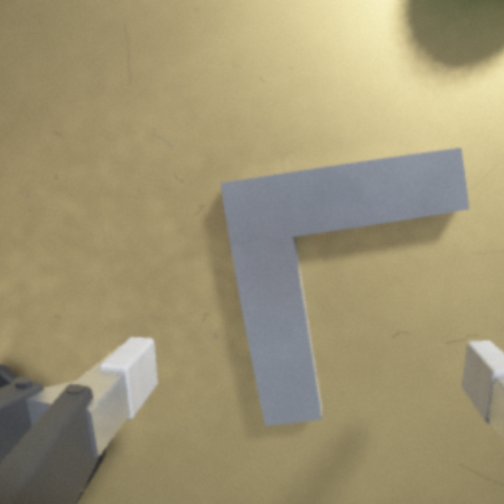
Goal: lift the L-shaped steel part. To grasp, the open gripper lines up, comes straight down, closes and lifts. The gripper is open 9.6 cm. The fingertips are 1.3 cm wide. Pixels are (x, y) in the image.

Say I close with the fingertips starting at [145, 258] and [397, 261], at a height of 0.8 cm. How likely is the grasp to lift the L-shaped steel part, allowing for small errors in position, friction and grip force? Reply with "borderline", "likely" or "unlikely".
likely
